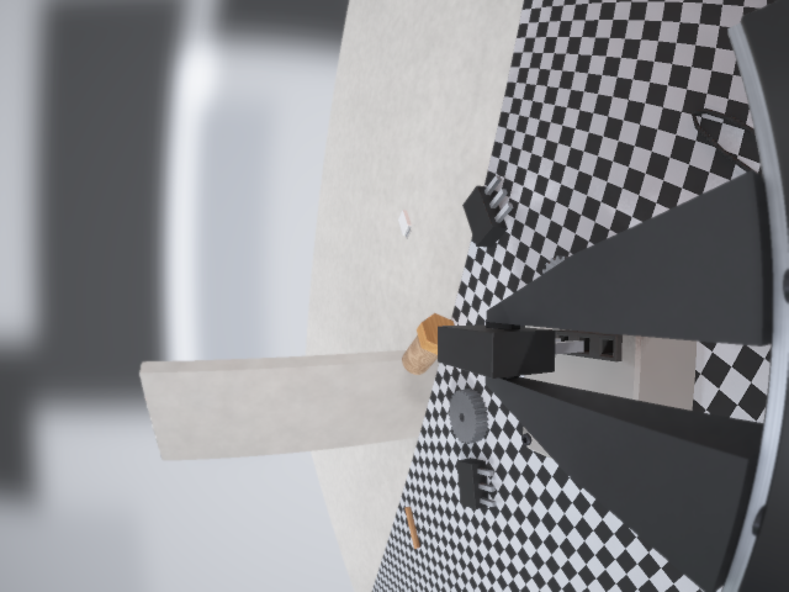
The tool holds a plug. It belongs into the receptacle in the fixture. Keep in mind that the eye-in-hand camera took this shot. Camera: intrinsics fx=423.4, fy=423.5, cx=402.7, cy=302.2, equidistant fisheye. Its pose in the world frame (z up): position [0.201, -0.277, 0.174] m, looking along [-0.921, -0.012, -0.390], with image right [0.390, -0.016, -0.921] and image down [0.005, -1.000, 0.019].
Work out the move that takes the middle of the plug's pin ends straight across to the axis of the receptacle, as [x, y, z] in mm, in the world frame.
[-1.0, -1.9, 0.0]
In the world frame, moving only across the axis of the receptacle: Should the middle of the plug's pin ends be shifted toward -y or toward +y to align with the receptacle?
-y
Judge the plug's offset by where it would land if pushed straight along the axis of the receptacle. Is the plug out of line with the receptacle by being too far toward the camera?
Yes
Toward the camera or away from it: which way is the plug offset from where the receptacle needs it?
Toward
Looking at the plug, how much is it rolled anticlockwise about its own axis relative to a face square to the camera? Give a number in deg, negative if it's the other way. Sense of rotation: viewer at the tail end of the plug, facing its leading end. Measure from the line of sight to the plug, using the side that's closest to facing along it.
-7.1
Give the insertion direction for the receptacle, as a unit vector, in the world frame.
[0.00, 0.00, -1.00]
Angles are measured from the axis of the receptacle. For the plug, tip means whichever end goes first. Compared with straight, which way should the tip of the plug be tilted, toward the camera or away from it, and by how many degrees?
Away from the camera, 2.7°
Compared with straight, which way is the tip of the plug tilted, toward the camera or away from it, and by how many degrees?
Toward the camera, 2.7°
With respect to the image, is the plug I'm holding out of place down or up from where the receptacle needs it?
up
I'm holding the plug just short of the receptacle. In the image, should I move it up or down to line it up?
down
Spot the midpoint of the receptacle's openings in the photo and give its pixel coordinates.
(583,344)
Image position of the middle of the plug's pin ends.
(557,343)
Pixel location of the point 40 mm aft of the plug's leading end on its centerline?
(461,349)
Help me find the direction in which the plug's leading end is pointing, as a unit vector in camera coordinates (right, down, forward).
[0.94, 0.00, 0.34]
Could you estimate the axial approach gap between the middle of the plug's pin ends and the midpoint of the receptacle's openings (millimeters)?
15 mm
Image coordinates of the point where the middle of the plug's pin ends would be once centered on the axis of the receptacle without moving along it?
(555,348)
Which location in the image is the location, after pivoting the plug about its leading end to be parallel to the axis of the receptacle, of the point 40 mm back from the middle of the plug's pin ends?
(465,352)
